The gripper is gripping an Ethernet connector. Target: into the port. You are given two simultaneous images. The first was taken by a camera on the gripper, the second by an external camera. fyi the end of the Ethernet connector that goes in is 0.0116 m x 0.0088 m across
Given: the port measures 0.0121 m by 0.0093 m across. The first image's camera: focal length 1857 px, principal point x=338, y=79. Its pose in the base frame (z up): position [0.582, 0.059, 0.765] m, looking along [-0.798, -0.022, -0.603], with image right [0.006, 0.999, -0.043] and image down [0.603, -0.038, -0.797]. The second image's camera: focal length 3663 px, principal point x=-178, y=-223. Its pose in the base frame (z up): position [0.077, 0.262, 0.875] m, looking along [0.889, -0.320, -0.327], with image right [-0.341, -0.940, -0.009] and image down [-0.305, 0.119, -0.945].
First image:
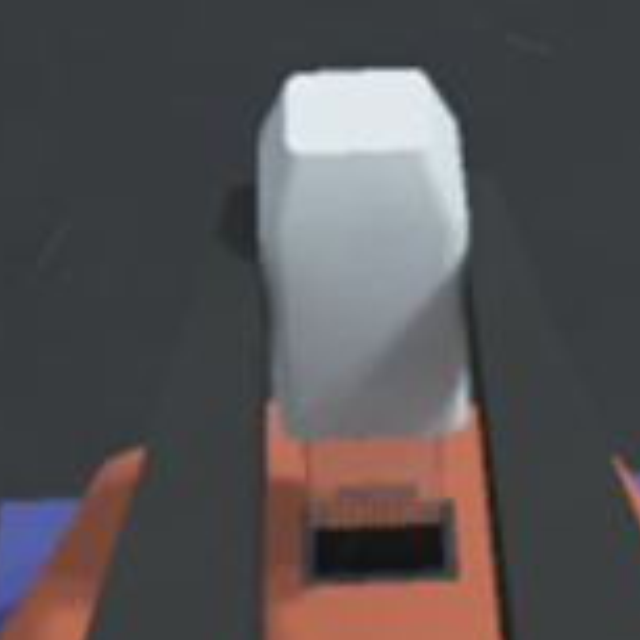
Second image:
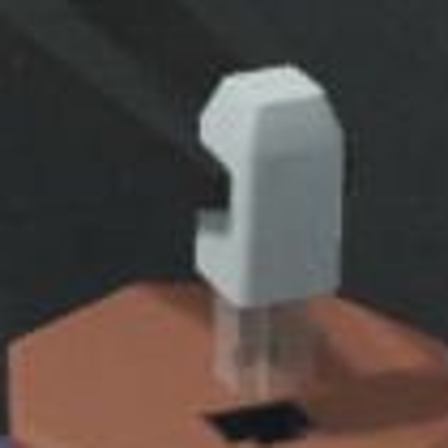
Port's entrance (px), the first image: x=379, y=542
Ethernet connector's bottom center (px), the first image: x=374, y=497
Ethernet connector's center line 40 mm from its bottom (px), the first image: x=359, y=147
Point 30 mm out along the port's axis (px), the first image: x=368, y=302
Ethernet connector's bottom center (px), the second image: x=263, y=380
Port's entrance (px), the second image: x=260, y=421
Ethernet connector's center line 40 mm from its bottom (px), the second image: x=272, y=110
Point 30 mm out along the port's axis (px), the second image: x=267, y=221
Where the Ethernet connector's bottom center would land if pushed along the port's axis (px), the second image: x=262, y=421
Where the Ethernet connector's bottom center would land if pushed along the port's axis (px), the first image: x=376, y=542
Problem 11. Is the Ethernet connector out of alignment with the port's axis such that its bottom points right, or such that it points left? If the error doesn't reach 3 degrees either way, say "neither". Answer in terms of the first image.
neither
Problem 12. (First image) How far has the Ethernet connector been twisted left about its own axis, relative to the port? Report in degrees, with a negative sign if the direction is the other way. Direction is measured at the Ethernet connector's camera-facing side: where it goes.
0.0
